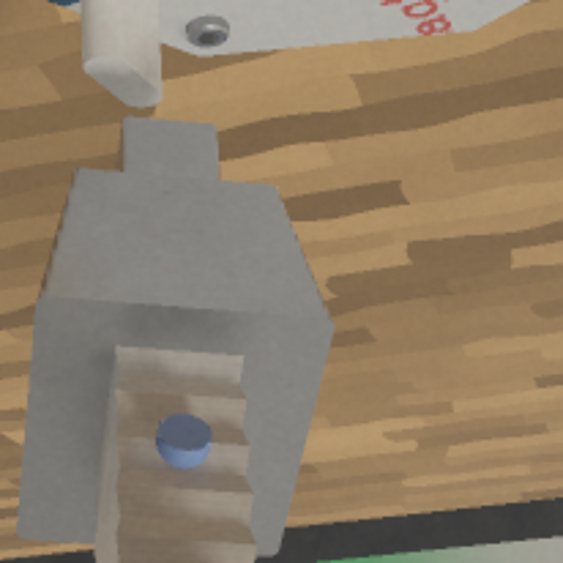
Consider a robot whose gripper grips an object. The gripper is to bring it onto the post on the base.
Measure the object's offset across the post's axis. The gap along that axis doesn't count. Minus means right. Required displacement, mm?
3 mm
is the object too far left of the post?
no
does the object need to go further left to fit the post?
yes
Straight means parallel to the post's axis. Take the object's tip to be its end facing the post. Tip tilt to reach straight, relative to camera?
30° toward the camera.
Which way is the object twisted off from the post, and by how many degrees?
Clockwise, 35°
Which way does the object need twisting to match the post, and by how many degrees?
Counterclockwise, 35°
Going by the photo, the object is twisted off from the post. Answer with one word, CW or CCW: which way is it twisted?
CW
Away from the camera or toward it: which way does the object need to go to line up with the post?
away
